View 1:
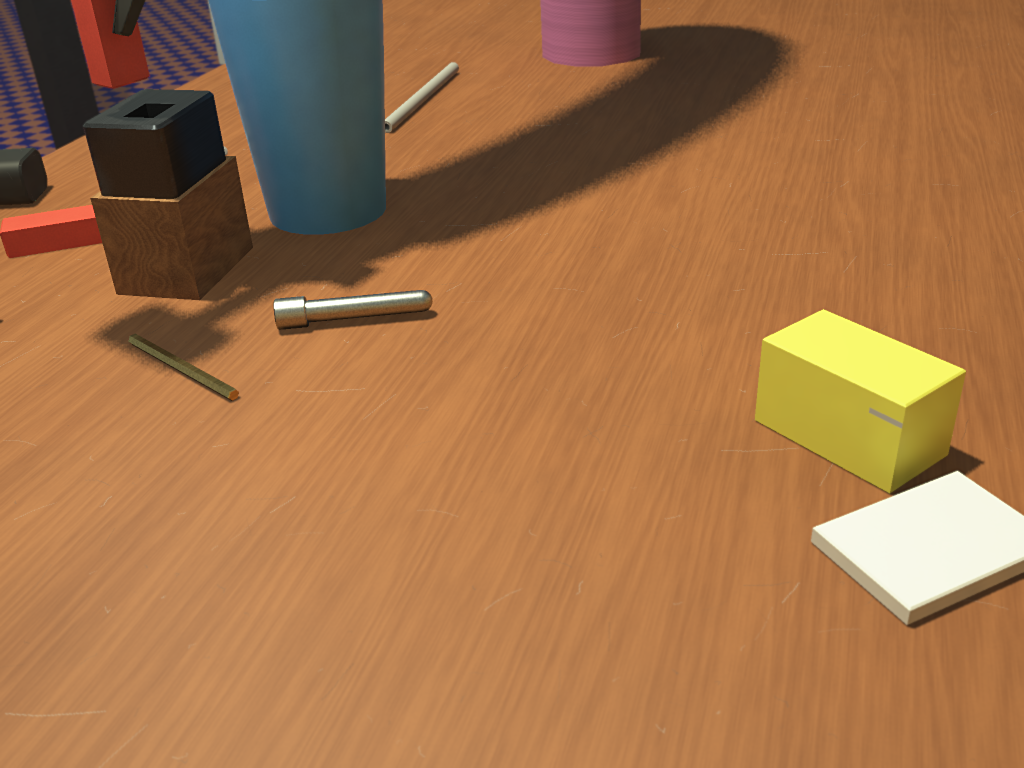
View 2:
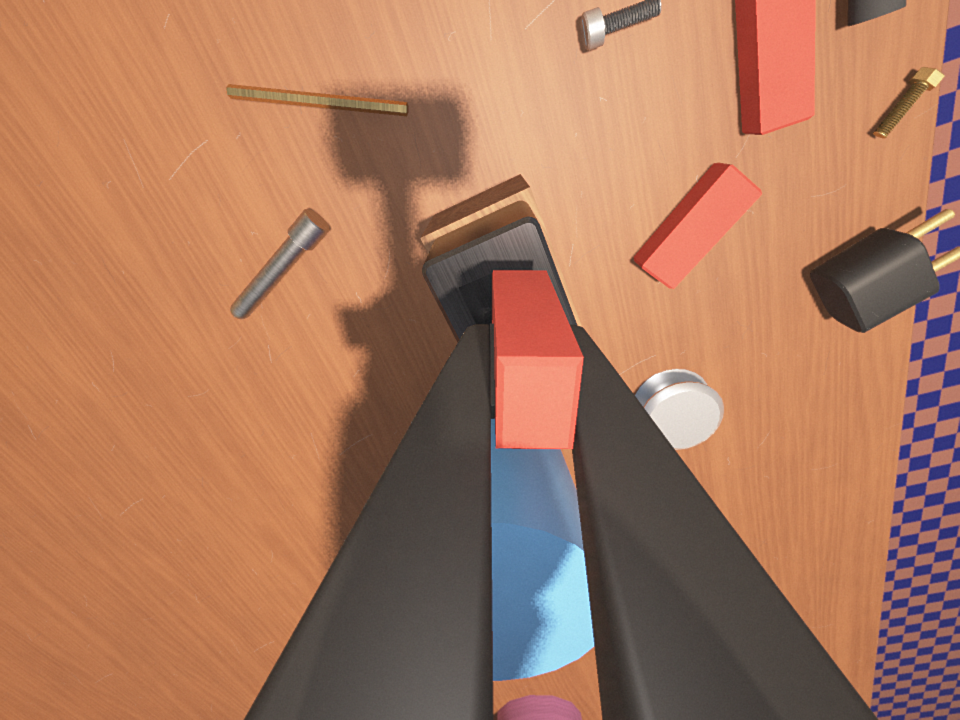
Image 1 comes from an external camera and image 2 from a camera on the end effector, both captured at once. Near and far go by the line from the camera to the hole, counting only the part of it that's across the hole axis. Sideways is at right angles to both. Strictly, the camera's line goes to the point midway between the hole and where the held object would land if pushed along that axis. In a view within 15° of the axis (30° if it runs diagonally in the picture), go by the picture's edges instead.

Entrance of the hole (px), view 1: (149, 110)
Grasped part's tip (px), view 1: (121, 82)
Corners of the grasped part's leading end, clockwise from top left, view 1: (96, 85), (129, 75), (146, 79), (113, 89)
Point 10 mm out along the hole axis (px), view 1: (143, 86)
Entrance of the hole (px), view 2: (493, 306)
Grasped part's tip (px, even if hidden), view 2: (517, 303)
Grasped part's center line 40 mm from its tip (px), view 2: (532, 382)
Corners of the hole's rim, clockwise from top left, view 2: (458, 287), (503, 268), (527, 324), (484, 341)
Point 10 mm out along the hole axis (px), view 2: (493, 319)
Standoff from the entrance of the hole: 12 mm
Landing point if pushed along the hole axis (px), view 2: (515, 288)
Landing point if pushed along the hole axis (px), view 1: (129, 111)

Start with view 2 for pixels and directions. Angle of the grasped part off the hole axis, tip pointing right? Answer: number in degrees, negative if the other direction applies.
0

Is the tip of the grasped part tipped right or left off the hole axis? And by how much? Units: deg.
0 degrees

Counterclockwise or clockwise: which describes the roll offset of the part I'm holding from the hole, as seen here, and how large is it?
Clockwise, 24°.

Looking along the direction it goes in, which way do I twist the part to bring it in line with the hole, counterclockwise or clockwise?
Twist it 24° counterclockwise.

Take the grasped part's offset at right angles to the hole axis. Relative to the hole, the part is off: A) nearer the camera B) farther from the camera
A

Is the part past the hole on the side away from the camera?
No

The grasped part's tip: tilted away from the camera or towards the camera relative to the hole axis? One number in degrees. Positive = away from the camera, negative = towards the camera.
0
